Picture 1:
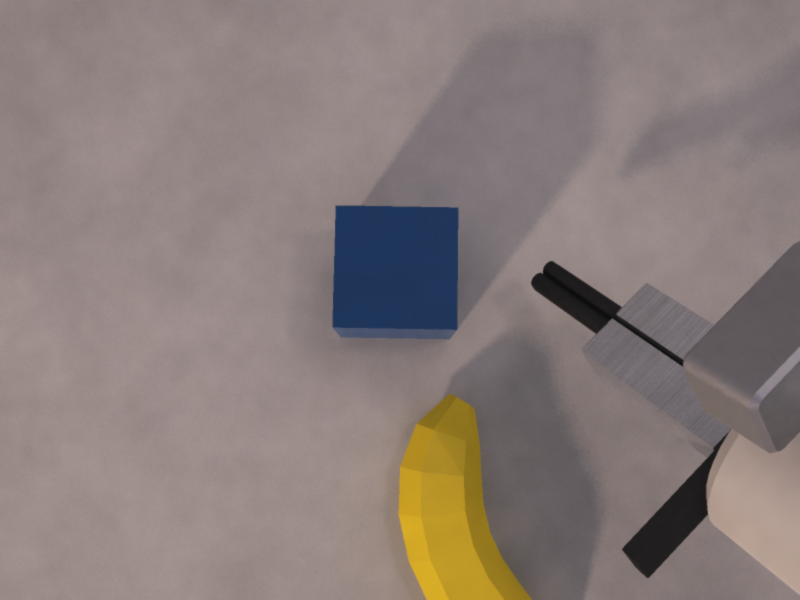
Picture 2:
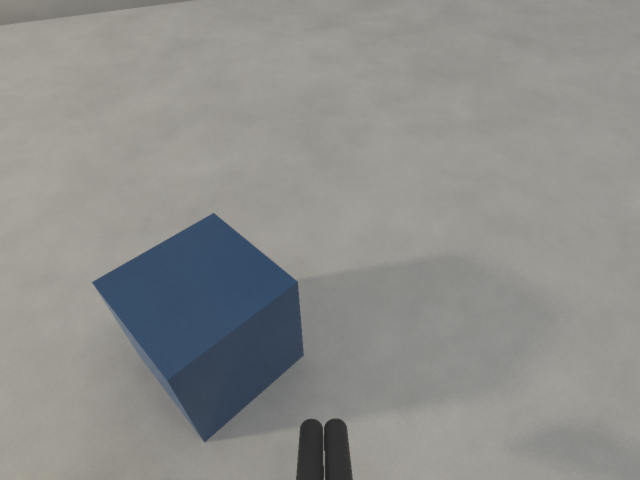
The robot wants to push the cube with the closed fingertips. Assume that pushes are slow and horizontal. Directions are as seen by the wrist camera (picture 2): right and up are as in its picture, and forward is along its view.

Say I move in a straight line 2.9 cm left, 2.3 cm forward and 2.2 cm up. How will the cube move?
It slides along with almost no turn.

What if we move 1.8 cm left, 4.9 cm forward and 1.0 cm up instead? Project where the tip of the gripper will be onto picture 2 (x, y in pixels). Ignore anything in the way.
(276, 351)

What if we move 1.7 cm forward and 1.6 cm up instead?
(323, 359)

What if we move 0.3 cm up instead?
(323, 422)

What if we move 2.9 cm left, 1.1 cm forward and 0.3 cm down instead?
(229, 425)

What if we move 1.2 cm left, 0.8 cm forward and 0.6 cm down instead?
(284, 442)

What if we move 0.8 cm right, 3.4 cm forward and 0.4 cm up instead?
(343, 379)
